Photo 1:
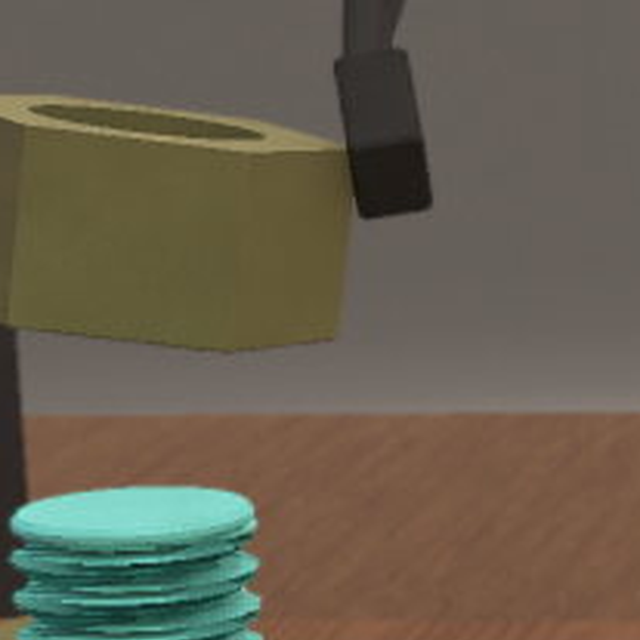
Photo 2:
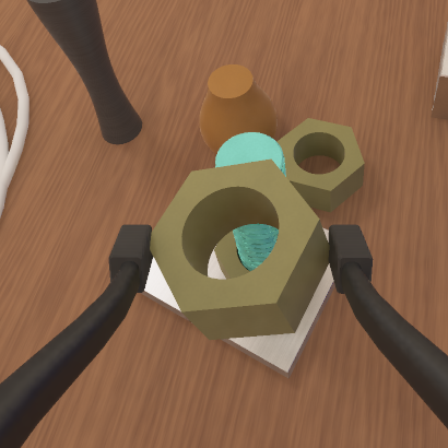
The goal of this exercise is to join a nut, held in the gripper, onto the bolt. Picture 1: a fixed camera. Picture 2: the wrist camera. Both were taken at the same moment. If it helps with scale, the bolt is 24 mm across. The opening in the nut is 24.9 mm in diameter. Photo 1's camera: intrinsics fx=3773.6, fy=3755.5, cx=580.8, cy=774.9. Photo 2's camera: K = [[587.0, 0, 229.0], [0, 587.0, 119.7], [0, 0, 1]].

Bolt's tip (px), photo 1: (131, 507)
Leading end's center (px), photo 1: (127, 315)
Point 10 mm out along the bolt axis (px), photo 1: (124, 403)
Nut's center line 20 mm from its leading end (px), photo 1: (146, 126)
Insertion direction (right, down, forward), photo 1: [0.03, 0.97, 0.25]
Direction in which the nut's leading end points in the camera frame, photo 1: [-0.13, 0.96, 0.24]
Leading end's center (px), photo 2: (251, 265)
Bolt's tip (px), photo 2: (249, 158)
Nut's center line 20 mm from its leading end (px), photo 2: (229, 231)
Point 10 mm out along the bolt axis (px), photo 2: (245, 141)
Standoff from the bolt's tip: 13 mm
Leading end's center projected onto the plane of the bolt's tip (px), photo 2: (255, 283)
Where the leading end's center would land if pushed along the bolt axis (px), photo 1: (135, 435)

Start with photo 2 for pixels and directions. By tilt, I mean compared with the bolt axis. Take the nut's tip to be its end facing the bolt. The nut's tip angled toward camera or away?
toward

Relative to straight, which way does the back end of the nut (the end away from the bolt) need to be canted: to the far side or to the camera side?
Camera side

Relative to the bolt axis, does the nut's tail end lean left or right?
Left

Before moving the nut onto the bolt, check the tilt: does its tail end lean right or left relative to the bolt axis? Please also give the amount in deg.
Left, 9 deg

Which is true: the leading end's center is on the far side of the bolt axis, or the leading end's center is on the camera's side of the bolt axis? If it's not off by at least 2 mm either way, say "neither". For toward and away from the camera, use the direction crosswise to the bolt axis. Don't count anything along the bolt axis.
Camera's side
